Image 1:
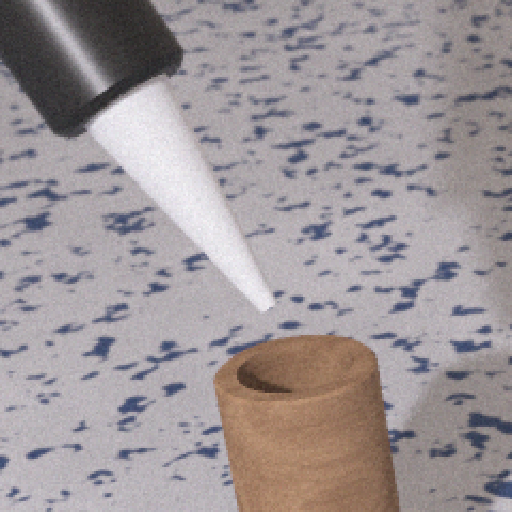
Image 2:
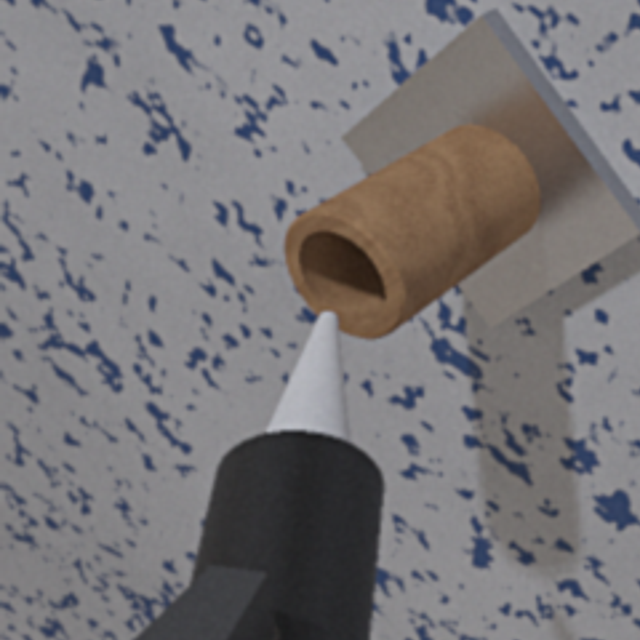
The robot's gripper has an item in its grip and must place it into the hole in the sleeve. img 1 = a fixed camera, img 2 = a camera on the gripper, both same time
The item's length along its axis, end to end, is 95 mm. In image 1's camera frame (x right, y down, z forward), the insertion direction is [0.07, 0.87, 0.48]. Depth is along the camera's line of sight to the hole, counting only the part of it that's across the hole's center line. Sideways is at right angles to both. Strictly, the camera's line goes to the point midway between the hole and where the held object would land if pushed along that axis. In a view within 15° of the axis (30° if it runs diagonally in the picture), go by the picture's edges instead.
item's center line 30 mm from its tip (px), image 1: (102, 67)
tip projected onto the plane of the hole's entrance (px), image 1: (278, 359)
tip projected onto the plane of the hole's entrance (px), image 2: (361, 296)
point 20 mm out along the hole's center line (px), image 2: (219, 357)
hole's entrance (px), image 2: (342, 278)
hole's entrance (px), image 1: (295, 366)
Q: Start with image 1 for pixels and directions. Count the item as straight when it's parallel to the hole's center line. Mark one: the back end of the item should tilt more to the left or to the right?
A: right
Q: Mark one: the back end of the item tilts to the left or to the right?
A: left
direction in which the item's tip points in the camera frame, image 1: [0.55, 0.82, 0.18]
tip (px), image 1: (269, 308)
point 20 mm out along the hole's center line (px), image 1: (264, 190)
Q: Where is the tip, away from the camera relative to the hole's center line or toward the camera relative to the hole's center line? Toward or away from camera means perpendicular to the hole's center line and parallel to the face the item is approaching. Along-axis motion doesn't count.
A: away
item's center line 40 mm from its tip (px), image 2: (285, 585)
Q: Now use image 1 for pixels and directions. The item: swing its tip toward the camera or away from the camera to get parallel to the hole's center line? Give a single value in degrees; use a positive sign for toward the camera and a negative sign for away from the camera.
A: -22.6
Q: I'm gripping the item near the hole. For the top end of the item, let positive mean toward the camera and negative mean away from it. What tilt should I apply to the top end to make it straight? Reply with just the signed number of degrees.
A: 22.6
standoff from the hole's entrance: 6.0 mm
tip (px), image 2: (328, 318)
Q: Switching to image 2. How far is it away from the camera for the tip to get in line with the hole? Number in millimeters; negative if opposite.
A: 0.8
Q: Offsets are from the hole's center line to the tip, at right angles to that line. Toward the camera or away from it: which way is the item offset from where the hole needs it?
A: Toward
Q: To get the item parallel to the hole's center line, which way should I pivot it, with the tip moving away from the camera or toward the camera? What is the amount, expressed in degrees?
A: toward, 20.8 degrees
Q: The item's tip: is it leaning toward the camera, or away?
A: away
